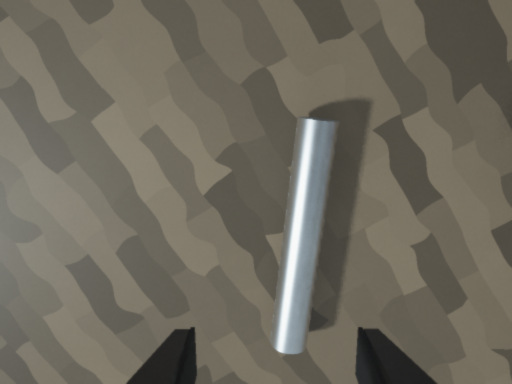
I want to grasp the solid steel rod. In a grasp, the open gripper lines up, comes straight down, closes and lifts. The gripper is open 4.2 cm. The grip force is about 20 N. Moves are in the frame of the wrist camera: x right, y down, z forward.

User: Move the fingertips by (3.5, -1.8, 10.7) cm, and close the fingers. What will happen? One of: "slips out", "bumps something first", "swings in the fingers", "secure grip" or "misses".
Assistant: bumps something first

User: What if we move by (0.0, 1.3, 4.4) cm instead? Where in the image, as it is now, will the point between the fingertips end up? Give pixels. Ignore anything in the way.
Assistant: (270, 341)

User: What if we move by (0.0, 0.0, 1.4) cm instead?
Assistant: (273, 333)

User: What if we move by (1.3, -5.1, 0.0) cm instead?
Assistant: (323, 157)

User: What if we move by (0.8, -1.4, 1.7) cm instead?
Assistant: (300, 284)

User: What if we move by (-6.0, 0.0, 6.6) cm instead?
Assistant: (125, 291)

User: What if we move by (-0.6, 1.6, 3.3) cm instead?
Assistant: (254, 360)

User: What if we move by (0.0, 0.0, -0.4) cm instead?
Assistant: (276, 356)
